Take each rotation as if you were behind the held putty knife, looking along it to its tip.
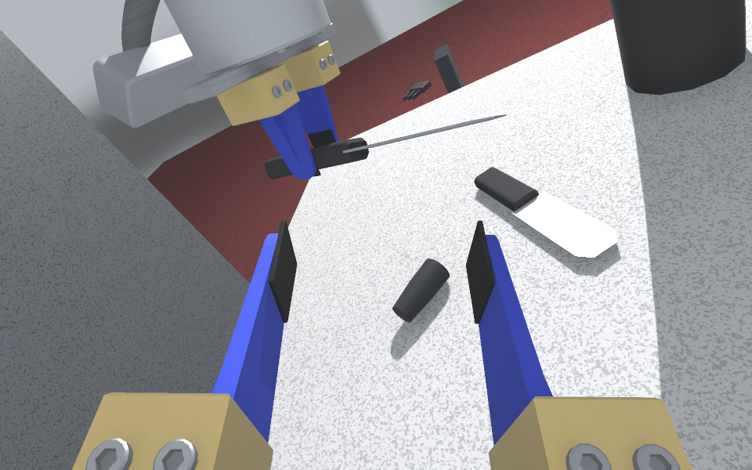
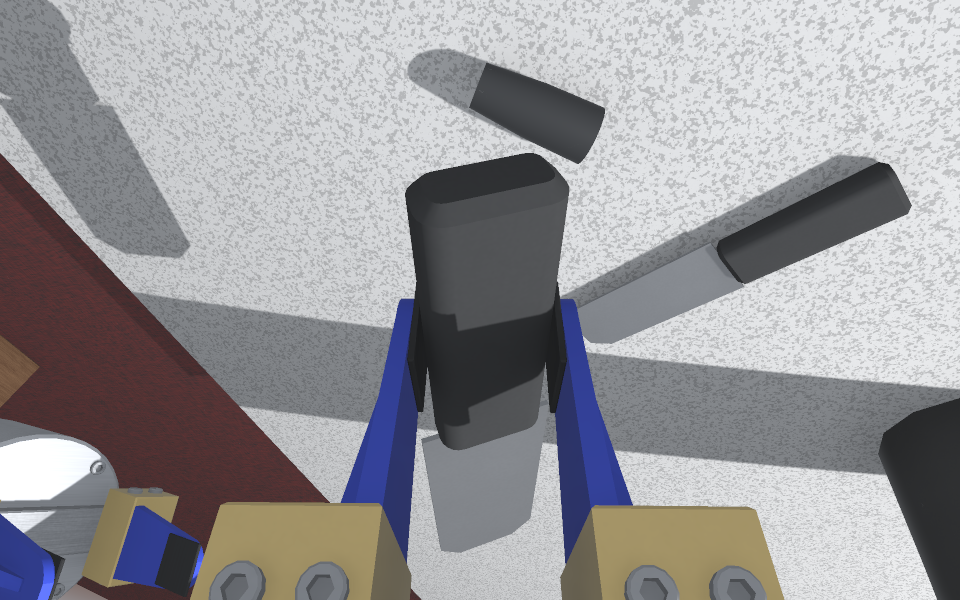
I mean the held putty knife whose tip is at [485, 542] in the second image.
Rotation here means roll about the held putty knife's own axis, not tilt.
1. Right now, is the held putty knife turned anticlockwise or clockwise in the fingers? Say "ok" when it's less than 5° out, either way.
Anticlockwise
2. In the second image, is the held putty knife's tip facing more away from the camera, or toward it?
Away
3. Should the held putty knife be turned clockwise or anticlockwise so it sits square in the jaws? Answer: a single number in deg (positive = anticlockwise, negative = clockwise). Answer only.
-19.9
